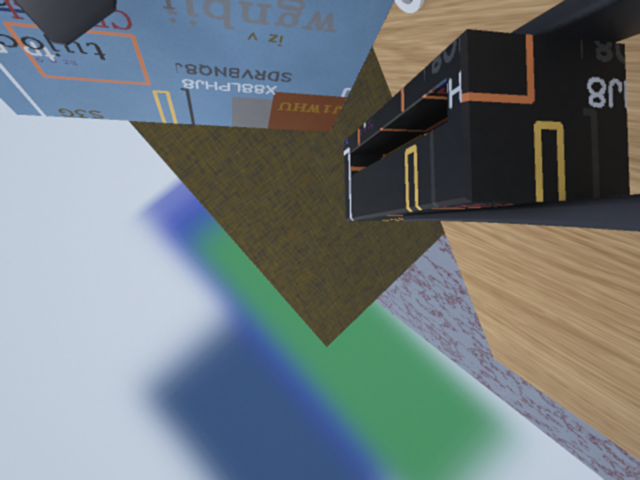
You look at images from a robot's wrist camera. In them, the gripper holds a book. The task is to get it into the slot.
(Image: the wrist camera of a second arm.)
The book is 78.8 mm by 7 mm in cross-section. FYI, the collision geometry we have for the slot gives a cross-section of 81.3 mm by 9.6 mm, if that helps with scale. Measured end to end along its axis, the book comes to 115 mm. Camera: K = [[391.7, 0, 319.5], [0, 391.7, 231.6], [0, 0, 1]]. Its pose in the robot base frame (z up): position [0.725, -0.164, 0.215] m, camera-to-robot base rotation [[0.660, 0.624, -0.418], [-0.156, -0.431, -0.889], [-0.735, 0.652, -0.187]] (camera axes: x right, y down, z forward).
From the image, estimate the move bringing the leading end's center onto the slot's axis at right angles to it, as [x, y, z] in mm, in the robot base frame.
[15.8, -11.7, 16.1]

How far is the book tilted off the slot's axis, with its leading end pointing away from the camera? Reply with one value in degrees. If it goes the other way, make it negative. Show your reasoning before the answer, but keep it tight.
Leading end at (358, 63)
50 mm back along its center line: (199, 48)
If it were straight, that would be at (199, 52)
The difference has a component of 0.2 px toward the camera
At about 0.46 px/mm, that's 0.2 / 0.46 = 0.4 mm
Its rear end leans asin(0.4 / 50) = 0° that way
=> 0

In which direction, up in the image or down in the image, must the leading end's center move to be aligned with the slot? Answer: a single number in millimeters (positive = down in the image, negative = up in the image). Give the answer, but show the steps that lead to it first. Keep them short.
Leading end at (358, 63), slot at (383, 142)
Gap along the axis ≈ 8.2 mm
Pushed straight in, it lands at (382, 65)
Its miss has a component of 77.0 px up in the image
Scale that way ≈ 3.17 px/mm
Offset = 77.0 / 3.17 = 24.3 mm
=> 24.3

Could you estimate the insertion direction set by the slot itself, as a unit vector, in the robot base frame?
[0.55, -0.33, -0.77]

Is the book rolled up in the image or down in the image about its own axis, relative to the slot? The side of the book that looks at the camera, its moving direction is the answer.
up

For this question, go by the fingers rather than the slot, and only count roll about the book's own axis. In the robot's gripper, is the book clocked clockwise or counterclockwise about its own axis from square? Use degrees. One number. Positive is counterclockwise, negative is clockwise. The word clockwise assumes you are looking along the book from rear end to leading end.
27

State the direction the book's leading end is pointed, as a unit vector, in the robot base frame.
[0.55, -0.35, -0.76]

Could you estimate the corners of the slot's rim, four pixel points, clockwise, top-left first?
(348, 154), (445, 80), (447, 121), (349, 175)

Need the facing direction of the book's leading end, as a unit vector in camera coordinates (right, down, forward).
[0.98, 0.00, 0.22]

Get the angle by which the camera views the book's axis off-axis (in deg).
73 degrees

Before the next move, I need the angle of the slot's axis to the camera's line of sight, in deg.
69 degrees

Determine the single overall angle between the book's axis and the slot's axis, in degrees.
1 degree
